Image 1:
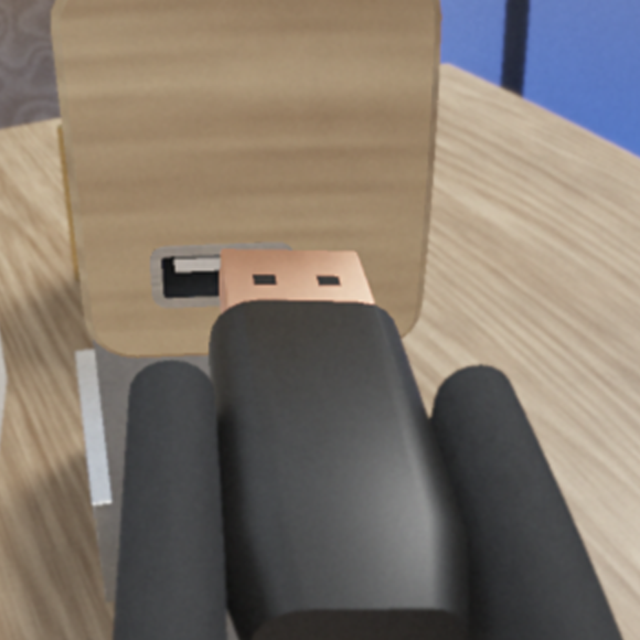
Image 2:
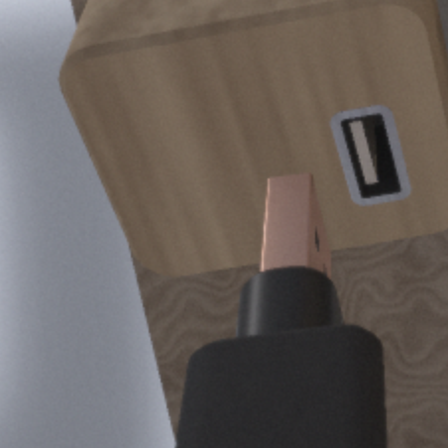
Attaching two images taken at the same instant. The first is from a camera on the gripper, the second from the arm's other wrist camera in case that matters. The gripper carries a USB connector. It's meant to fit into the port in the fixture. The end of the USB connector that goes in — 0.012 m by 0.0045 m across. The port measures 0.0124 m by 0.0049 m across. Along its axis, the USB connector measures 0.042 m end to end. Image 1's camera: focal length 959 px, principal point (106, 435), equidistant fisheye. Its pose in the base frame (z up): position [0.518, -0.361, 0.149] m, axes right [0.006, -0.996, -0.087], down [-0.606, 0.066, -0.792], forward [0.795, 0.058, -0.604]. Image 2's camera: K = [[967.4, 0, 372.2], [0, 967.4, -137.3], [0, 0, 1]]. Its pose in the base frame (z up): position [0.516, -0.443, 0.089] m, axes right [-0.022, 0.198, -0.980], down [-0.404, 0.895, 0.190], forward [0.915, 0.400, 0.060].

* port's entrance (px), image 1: (222, 275)
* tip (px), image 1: (287, 271)
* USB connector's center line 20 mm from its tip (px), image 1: (315, 406)
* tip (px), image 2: (300, 216)
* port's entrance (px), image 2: (371, 156)
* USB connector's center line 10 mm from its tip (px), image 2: (297, 300)
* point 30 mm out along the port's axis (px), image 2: (382, 402)
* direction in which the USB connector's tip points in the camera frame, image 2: [-0.04, -0.45, 0.89]
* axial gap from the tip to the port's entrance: 0.0124 m
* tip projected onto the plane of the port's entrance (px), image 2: (304, 132)
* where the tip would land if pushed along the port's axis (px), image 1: (274, 213)
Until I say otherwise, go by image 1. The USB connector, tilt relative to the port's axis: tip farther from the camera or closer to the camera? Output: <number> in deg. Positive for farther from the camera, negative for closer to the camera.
-0.2
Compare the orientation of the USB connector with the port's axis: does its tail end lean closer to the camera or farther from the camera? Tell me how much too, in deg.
0.2 degrees farther
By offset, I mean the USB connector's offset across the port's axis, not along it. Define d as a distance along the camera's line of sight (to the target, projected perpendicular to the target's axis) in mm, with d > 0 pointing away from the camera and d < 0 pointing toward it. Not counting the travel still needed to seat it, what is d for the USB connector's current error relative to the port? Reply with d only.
-6.0
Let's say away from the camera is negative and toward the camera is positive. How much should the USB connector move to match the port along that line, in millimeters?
-6.0 mm
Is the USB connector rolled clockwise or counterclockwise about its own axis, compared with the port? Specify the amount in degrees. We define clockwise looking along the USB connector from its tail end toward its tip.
3.1 degrees clockwise
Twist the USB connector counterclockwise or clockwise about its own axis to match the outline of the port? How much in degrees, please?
3.1 degrees counterclockwise
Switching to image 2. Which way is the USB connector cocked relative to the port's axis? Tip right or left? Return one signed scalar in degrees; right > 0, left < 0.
-0.3
